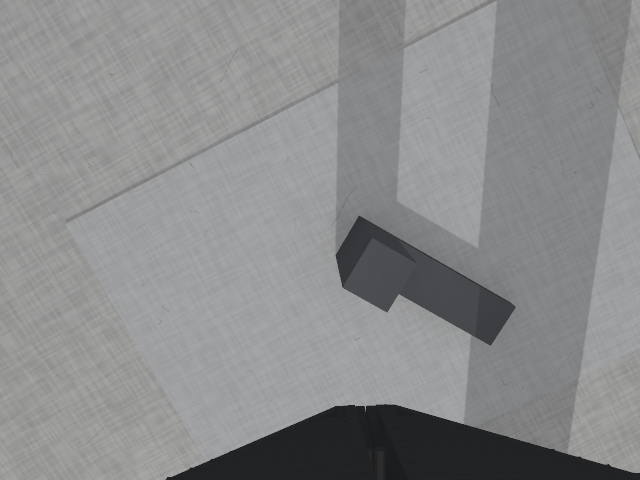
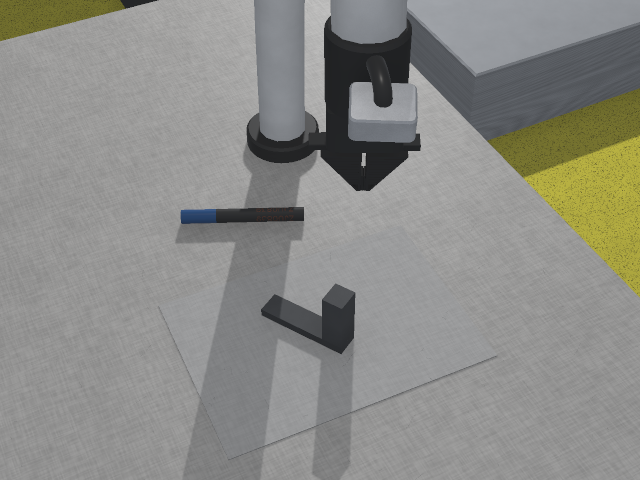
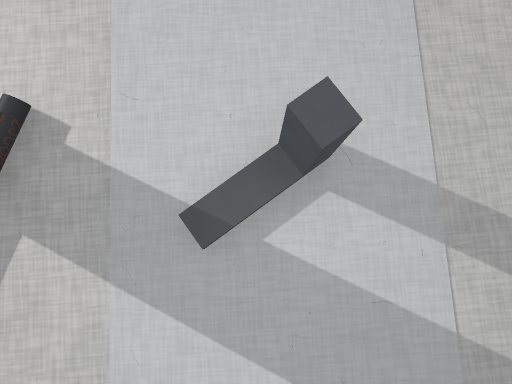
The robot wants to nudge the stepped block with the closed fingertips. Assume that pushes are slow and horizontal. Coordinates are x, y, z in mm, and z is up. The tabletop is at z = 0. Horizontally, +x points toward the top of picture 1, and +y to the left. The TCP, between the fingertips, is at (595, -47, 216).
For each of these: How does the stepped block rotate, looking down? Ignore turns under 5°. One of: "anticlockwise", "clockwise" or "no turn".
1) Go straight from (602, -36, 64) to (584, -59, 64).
anticlockwise
